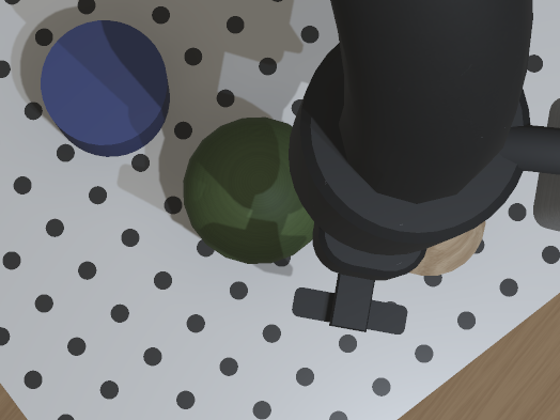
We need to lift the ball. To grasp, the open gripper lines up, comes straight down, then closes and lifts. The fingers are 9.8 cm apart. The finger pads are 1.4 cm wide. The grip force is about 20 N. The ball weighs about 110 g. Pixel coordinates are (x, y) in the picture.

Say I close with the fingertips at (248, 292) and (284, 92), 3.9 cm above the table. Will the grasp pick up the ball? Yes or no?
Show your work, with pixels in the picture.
Way in: clear.
The fingers overlap it by 3.1 cm from their tips.
Width at the pads: 7.0 cm
Once gripped, the pads press on it about 10° from head-on.
Weight: about 110 g
Center of mass: (256, 190), 0.5 cm horizontally from the middle of where it's gripped
The pads can hold that.
Answer: Yes
